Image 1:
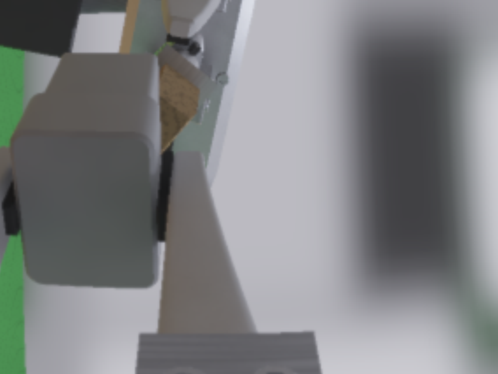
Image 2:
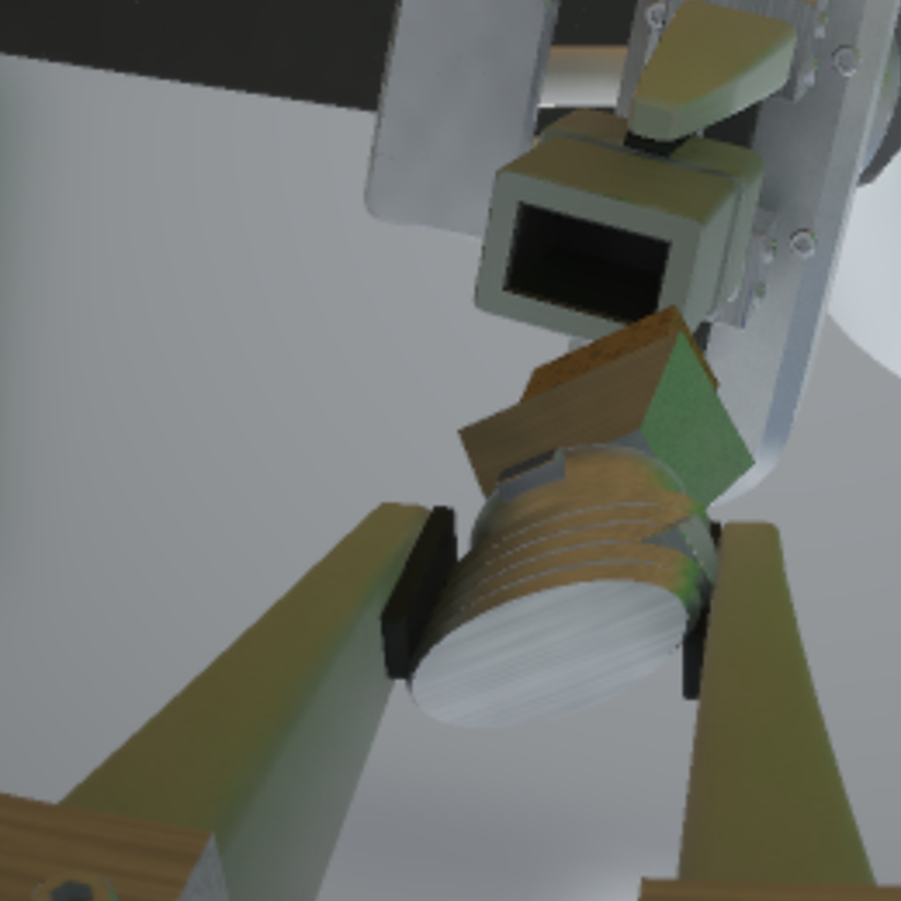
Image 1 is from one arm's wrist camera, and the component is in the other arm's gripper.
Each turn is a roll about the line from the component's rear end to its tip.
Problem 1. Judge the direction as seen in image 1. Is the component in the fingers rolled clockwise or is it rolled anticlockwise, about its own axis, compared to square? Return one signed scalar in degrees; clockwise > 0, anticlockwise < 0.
28

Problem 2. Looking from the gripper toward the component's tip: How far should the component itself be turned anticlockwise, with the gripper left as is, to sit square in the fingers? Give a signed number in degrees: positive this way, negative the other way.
-28

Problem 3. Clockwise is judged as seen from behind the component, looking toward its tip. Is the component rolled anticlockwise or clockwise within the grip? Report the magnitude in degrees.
anticlockwise, 28°
